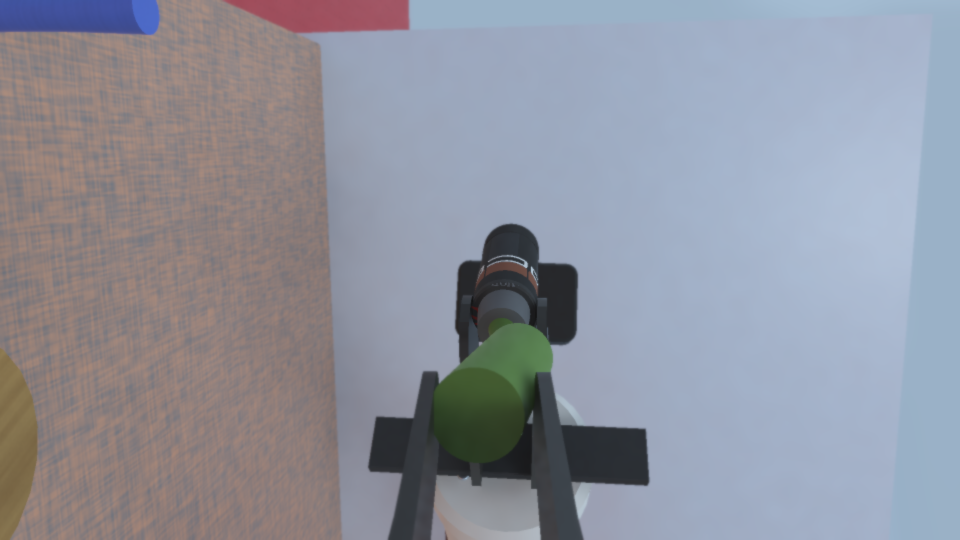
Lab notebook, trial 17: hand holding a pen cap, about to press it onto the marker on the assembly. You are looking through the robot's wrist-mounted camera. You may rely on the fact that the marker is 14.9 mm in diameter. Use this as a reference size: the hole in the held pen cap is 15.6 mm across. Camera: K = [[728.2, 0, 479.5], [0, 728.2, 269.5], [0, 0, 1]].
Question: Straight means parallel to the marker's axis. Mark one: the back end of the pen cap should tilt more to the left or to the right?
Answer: right
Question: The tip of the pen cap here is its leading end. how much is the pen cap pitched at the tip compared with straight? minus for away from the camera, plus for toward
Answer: -17°
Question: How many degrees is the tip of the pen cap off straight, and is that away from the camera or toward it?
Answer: 17°, away from the camera
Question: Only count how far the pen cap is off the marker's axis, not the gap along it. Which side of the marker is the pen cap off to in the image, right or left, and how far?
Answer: Right, 5 mm
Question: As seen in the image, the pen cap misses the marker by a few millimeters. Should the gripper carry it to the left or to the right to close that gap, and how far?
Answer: To the left, 5 mm
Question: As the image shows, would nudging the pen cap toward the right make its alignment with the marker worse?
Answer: Yes
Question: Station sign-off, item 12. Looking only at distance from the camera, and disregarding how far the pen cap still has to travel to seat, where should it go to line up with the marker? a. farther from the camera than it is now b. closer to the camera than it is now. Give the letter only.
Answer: b
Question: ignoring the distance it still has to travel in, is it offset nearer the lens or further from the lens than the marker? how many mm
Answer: further from the lens, 2 mm
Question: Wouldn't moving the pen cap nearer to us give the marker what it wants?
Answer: Yes
